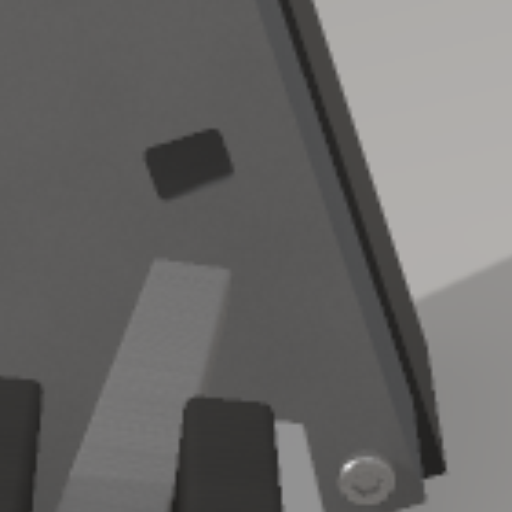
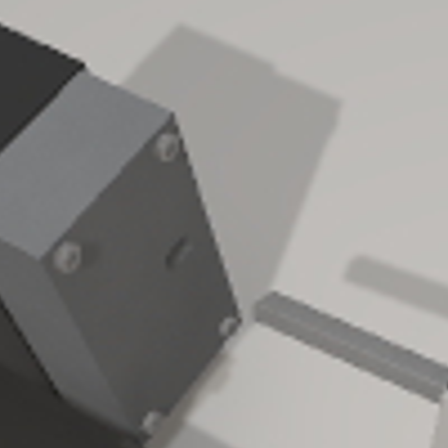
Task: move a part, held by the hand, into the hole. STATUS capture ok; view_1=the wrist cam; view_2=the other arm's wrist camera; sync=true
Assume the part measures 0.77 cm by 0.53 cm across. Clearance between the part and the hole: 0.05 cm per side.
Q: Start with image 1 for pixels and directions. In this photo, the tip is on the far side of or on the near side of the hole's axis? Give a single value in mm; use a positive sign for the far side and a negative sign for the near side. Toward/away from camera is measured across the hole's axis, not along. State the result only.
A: 3.5

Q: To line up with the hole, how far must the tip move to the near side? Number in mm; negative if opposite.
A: 3.5

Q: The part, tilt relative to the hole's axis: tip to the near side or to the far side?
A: far side

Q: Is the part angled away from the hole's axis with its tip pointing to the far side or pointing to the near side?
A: far side

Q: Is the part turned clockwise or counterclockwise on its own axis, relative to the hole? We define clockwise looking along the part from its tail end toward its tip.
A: clockwise

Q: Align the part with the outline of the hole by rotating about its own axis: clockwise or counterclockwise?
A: counterclockwise

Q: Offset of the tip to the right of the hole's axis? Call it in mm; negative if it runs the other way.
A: 1.4

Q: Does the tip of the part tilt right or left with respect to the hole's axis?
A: right

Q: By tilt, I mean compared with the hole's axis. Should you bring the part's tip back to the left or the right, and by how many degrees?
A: The left, 4°
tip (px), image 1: (189, 290)
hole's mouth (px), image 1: (189, 165)
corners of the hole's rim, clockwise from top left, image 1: (141, 150), (218, 125), (237, 179), (160, 203)
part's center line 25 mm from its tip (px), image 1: (162, 375)
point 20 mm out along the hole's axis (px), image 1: (180, 235)
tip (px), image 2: (264, 305)
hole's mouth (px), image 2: (177, 253)
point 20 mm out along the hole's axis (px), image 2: (244, 287)
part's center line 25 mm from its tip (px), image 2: (348, 343)
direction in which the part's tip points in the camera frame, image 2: [-0.83, -0.38, 0.40]
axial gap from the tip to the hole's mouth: 25.1 mm
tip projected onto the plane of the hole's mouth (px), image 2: (180, 263)
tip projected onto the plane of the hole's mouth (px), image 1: (199, 196)

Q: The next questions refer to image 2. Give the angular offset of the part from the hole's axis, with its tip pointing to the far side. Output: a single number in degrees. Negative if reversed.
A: 7
